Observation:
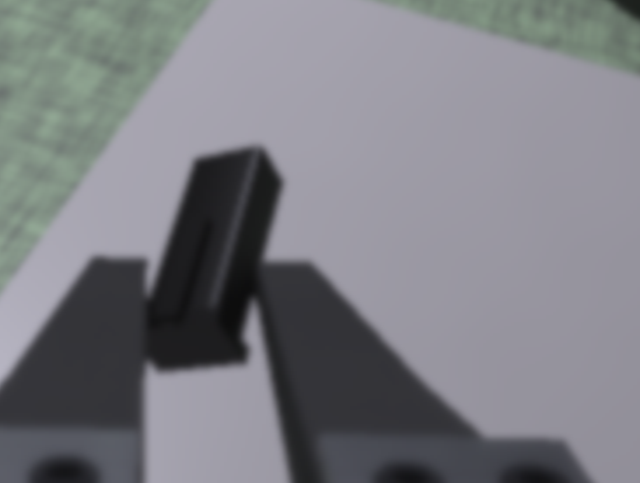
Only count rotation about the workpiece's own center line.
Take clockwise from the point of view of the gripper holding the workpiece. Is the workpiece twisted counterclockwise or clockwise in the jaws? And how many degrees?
counterclockwise, 30°
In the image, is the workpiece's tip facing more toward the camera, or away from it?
away
